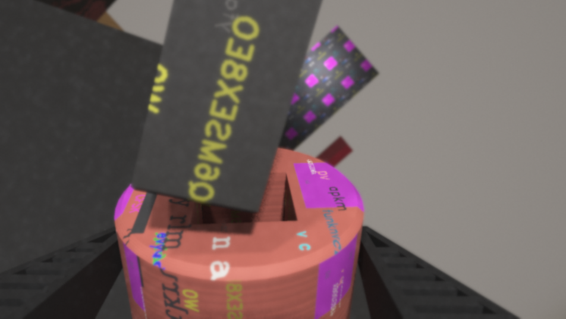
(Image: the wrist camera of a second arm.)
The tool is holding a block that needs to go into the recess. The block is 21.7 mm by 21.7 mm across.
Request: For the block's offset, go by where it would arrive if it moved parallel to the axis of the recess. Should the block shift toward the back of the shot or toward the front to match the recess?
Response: Toward the back
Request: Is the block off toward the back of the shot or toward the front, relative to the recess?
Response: Toward the front
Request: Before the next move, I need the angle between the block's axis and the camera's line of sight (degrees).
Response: 72°
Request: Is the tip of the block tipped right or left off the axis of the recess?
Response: Left
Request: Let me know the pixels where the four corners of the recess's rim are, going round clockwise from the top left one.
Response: [199, 174], [286, 172], [297, 220], [190, 224]
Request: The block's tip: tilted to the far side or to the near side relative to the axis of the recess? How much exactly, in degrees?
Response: Near side, 11°
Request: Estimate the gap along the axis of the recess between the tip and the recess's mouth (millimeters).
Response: 12.3 mm
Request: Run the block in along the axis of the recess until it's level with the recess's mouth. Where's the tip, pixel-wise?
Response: [199, 235]
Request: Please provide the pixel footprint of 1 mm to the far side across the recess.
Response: 2.1
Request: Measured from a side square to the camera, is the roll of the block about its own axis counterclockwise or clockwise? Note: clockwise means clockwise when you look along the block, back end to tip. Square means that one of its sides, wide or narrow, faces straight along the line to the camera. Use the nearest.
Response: Counterclockwise
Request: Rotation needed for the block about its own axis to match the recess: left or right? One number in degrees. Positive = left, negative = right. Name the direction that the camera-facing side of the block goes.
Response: 6
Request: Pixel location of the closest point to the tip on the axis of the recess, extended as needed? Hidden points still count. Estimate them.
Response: [243, 149]
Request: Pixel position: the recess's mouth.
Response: [243, 195]
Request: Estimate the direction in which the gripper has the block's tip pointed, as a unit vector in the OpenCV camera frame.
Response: [-0.29, 0.94, 0.20]
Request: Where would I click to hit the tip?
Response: [195, 183]
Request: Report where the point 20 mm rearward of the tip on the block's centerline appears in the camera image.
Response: [221, 82]
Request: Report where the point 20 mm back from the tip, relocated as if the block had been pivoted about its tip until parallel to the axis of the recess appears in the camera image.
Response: [187, 81]
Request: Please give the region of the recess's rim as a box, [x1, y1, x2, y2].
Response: [190, 172, 297, 224]
